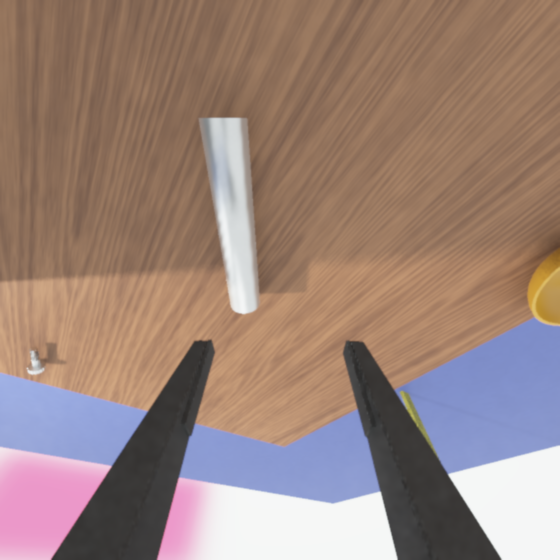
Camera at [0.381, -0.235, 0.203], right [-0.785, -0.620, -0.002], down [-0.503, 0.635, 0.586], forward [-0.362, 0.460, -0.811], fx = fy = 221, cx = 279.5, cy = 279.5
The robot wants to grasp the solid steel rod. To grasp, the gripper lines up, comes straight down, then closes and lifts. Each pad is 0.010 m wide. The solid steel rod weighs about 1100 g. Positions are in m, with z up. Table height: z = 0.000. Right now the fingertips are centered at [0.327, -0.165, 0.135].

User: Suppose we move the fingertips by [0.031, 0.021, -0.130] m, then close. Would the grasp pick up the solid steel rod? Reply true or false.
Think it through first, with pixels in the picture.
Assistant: Open fingertips: [207, 230] and [273, 231]
Their height above the table: 0.005 m
Way in: clear.
The fingers overlap it by 0.027 m from their tips.
Width at the pads: 0.031 m
Once gripped, the pads press on it head-on.
Weight: about 1100 g
Center of mass: [237, 233], 0.003 m horizontally from the middle of where it's gripped
The pads can hold that.
Answer: true
